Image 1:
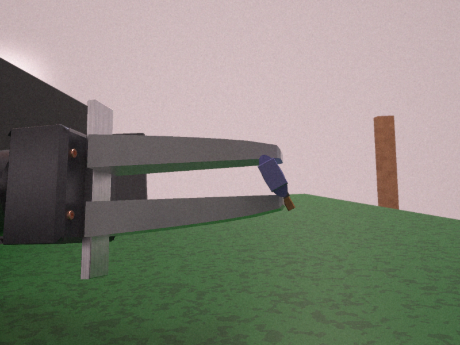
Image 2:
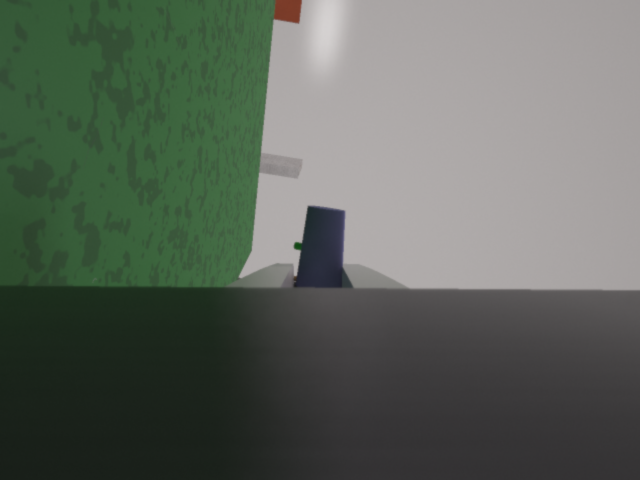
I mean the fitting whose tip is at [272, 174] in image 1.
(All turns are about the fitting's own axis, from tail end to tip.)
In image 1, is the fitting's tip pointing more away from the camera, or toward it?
toward
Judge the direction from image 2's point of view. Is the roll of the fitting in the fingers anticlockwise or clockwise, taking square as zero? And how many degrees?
clockwise, 27°
